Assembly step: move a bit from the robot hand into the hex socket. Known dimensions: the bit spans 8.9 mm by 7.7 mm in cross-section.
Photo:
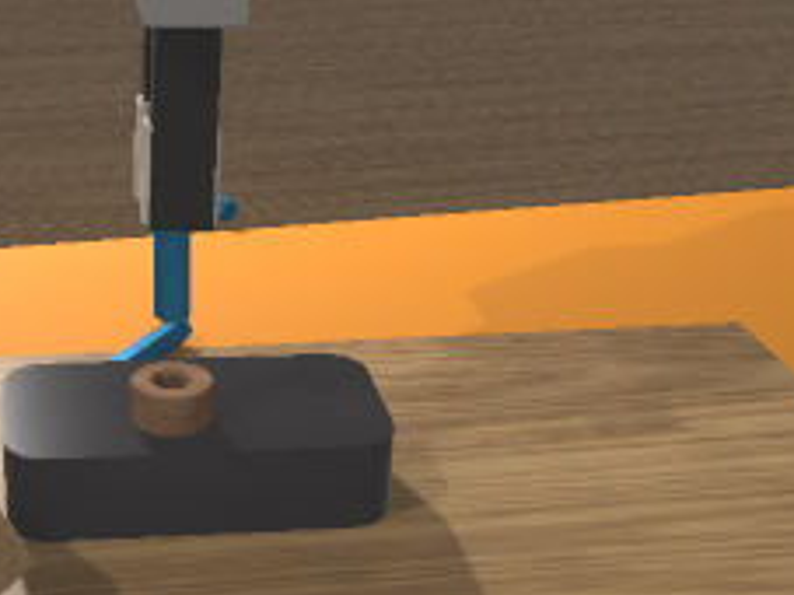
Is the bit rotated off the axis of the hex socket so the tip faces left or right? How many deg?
0 degrees
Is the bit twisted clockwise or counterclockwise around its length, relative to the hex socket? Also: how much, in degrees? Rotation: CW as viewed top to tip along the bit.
Can't tell exactly from this view: somewhere between 16 degrees clockwise and 29 degrees counterclockwise. A closer look or another angle would help.
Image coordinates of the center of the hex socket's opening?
(172,379)
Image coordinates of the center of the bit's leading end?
(172,317)
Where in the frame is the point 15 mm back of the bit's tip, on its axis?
(172,260)
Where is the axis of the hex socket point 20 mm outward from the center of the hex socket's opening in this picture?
(172,305)
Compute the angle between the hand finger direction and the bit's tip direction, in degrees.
2
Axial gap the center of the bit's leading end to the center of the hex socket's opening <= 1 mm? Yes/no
No
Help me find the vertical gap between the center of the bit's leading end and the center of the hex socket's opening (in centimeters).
1.66
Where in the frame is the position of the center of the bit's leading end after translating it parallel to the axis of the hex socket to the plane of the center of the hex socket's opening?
(172,379)
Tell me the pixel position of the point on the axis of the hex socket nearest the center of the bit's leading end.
(172,317)
